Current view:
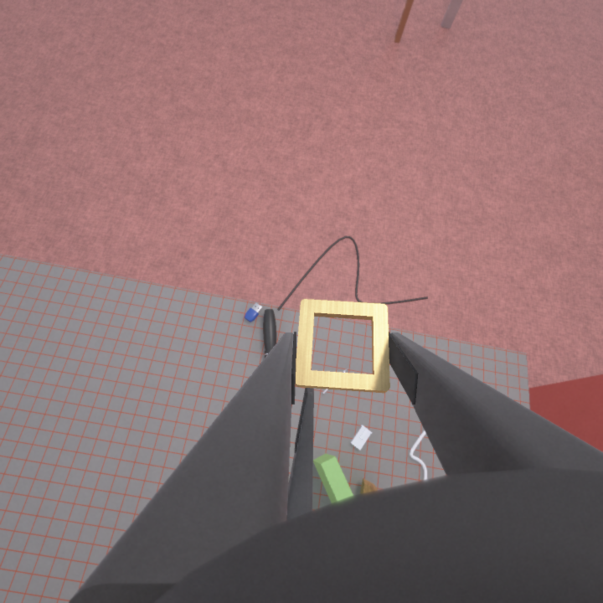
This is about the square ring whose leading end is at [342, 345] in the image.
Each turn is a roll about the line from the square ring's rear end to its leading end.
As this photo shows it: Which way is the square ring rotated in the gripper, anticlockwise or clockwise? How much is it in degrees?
clockwise, 4°
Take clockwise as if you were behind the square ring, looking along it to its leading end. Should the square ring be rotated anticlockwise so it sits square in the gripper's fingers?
yes
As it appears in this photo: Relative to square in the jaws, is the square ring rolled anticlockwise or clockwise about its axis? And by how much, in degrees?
clockwise, 4°
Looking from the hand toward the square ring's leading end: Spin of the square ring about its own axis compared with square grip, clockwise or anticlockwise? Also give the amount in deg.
clockwise, 4°
